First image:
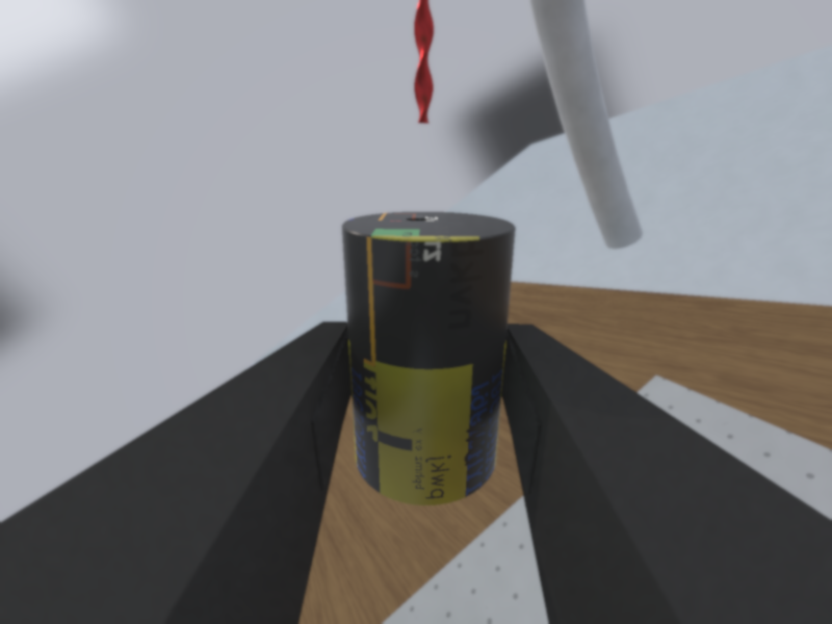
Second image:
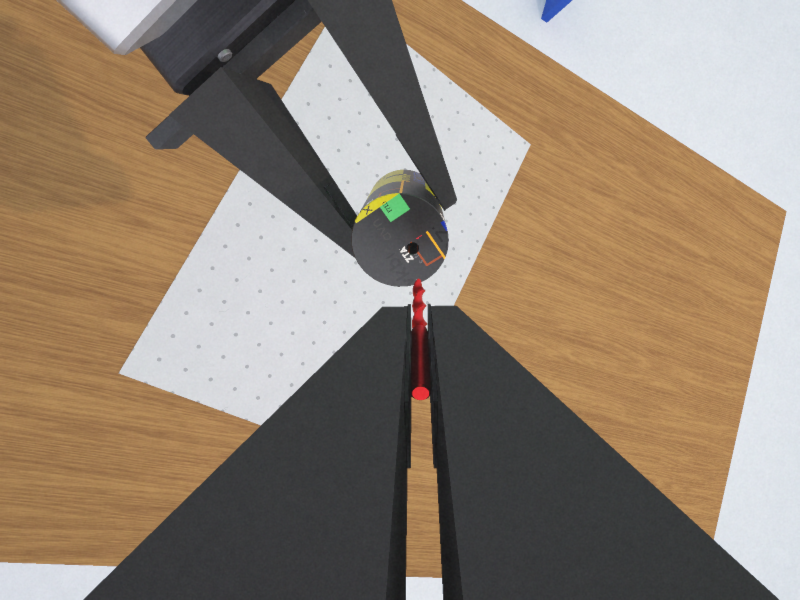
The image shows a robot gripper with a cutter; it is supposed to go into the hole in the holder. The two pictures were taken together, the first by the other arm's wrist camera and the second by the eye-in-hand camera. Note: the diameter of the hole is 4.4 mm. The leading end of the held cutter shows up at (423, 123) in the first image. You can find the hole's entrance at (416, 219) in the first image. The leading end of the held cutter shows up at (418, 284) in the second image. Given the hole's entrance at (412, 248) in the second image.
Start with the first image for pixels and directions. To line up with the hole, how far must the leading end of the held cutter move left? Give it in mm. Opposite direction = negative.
1.4
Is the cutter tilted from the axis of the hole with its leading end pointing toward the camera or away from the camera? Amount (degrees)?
Away, 0.3 degrees
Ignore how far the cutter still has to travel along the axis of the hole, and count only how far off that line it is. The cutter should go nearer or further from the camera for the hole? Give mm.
Nearer, 5.6 mm.
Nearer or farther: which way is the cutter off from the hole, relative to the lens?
Farther
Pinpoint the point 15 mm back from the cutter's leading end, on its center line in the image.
(423, 39)
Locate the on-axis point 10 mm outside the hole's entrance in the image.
(416, 169)
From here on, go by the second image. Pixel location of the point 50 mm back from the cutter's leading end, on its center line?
(420, 386)
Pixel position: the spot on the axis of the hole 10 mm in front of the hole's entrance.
(412, 258)
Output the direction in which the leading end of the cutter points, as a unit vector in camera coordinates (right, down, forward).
[0.02, -0.41, 0.91]
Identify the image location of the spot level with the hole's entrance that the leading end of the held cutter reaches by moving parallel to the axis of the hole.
(418, 262)
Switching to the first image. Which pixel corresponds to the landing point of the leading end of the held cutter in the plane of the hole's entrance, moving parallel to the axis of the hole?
(422, 215)
